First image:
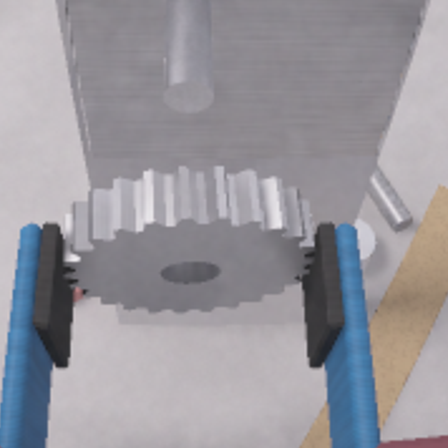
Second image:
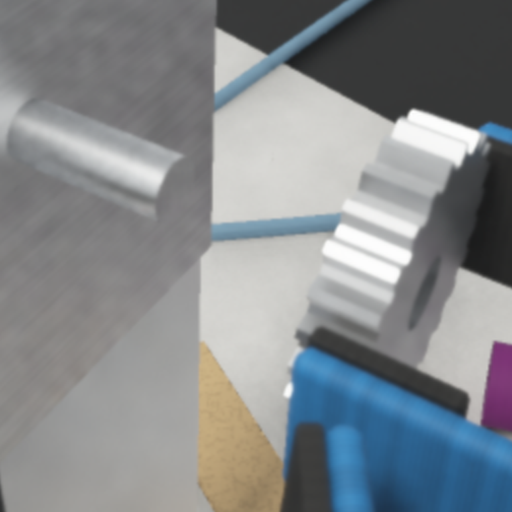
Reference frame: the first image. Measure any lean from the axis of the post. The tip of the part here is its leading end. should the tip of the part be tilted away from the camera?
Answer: yes
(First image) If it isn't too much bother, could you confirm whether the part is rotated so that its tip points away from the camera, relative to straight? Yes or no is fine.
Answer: No
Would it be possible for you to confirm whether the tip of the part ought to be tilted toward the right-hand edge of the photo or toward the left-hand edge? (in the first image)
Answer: It ought to be tilted toward the right-hand edge.
